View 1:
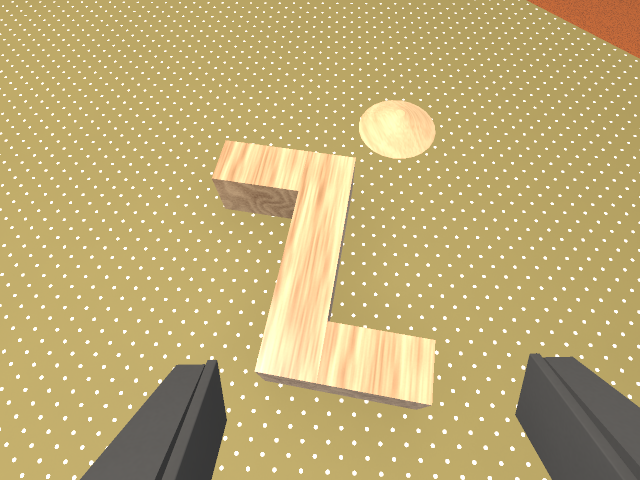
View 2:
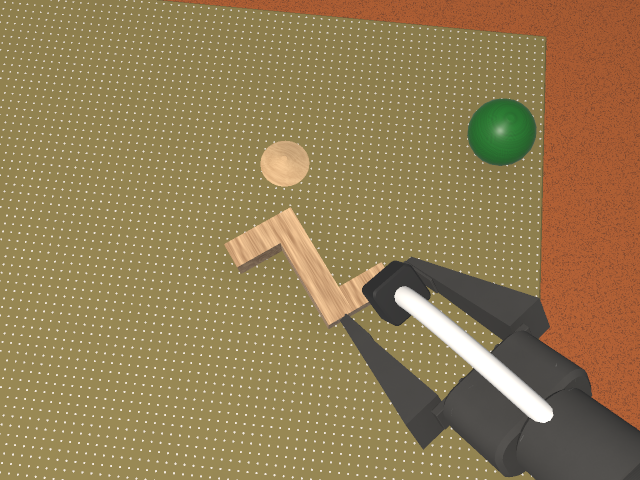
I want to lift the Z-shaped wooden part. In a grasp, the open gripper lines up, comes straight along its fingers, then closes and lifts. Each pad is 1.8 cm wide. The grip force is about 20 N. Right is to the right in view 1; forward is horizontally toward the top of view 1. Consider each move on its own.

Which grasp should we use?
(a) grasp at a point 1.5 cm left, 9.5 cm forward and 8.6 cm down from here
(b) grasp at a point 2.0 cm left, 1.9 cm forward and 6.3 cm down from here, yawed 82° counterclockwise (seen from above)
(a)

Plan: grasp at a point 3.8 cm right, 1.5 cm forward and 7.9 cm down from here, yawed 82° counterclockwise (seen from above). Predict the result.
The fingers miss it, and close on air.

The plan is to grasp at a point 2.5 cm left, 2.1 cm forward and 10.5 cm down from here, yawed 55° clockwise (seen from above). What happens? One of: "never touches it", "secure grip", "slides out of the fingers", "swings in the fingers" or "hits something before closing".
slides out of the fingers
